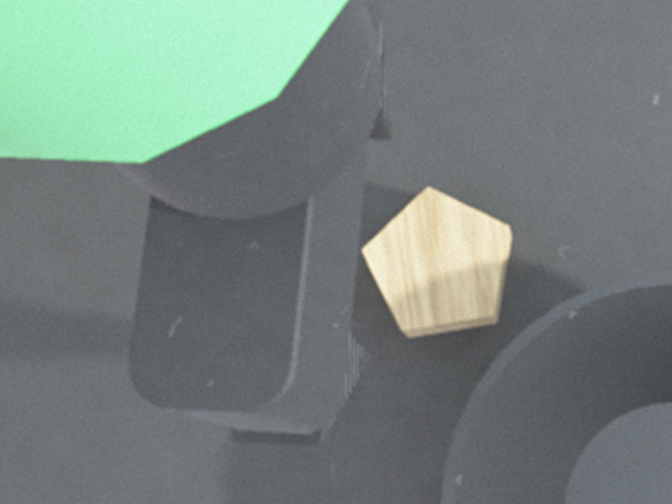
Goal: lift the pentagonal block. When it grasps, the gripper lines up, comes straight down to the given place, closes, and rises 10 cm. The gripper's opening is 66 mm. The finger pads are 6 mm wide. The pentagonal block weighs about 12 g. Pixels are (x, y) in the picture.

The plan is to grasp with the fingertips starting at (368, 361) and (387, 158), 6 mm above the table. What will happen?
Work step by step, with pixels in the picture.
Way in: clear.
The fingers overlap it by 9 mm from their tips.
They only catch its edge, so the first finger pushes it aside.
Answer: A finger catches its edge, and pushes it aside.
